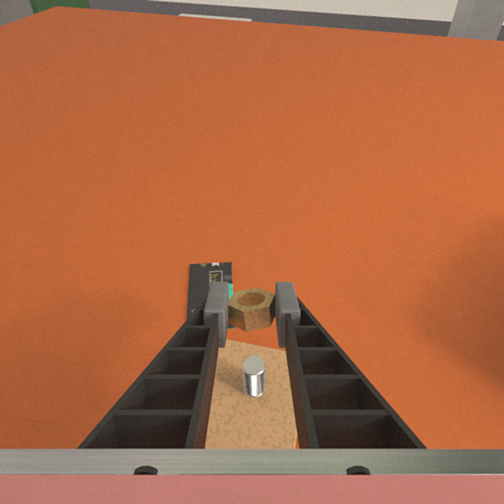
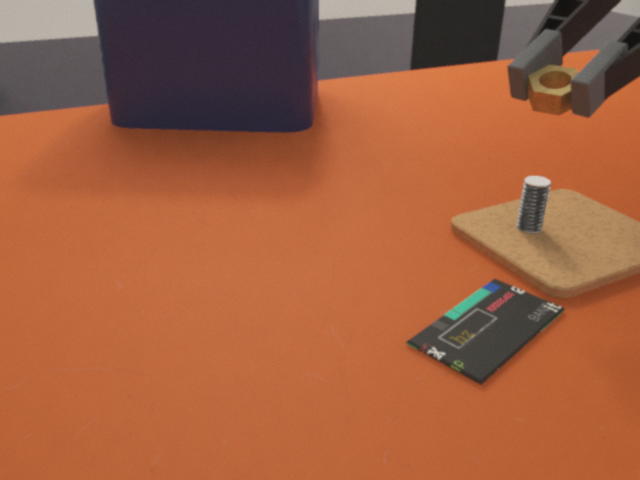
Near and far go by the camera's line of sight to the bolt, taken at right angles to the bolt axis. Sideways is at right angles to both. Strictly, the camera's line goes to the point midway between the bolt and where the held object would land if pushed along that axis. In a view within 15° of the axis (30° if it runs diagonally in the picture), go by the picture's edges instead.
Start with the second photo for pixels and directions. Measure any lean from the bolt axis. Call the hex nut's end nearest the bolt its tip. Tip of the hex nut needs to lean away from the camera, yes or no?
No
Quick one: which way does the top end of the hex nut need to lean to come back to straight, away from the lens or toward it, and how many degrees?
Away from the lens, 21.3°
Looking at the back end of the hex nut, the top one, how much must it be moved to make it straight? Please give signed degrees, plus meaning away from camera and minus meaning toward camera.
+21.3°
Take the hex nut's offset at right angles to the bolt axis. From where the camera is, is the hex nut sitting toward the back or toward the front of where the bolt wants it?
front
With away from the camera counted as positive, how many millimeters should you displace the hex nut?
0.7 mm
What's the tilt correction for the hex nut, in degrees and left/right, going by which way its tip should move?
4.9° left
